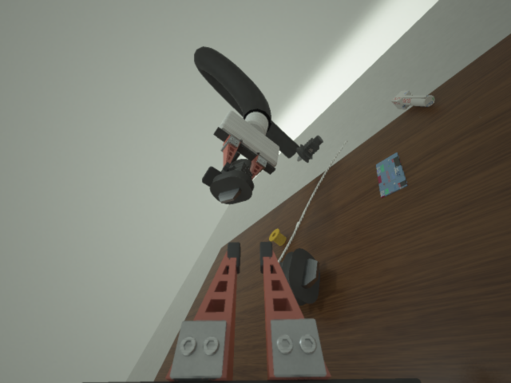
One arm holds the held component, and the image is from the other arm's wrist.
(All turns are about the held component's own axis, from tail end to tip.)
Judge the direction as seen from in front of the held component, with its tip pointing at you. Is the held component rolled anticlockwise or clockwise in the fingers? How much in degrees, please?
clockwise, 25.5 degrees
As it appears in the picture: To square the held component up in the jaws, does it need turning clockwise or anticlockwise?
anticlockwise
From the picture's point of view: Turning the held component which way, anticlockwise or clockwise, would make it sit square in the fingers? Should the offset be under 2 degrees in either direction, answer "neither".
anticlockwise
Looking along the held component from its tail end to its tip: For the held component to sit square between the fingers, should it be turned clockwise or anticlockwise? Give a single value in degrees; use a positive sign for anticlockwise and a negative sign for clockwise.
-25.5
